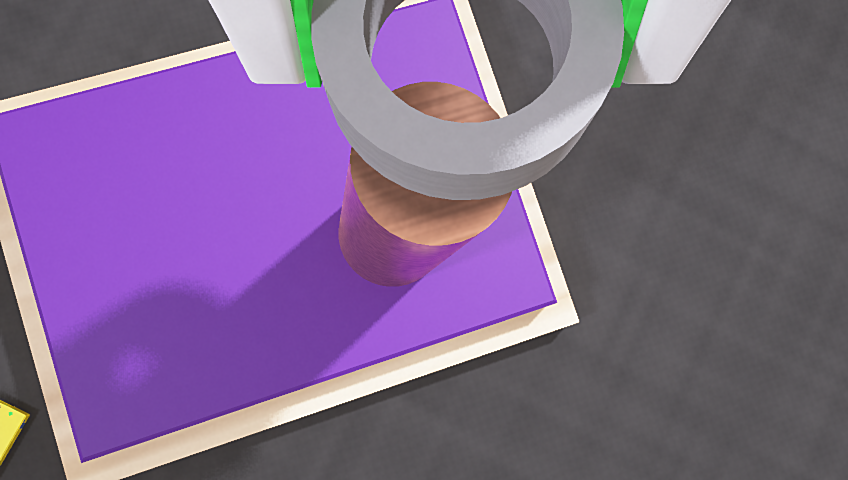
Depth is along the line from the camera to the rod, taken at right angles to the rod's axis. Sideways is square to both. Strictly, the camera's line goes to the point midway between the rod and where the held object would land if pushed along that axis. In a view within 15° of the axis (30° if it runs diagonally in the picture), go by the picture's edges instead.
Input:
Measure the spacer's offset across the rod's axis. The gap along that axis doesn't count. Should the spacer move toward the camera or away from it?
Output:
toward
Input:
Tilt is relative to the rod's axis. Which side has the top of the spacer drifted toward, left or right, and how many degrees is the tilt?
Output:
Left, 7°
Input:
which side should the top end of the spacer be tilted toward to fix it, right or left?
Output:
right
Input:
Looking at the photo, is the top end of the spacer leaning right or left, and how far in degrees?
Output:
Left, 7°
